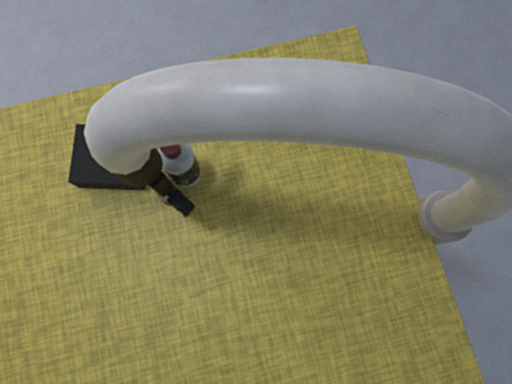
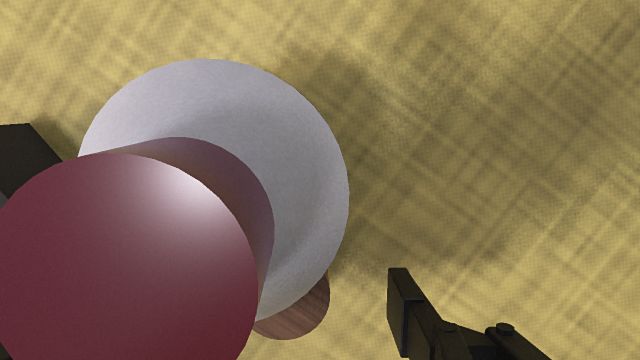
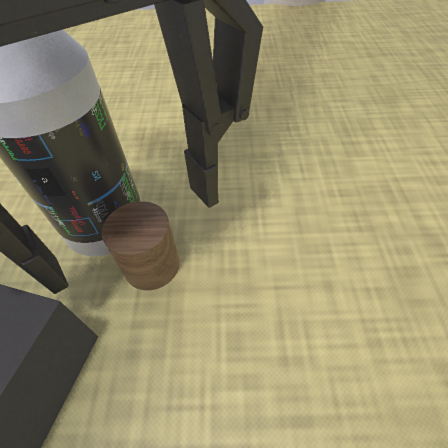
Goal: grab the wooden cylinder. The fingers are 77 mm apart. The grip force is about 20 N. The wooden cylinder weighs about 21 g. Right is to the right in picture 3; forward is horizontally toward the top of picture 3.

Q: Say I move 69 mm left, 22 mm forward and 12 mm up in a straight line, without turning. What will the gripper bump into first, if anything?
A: The bottle
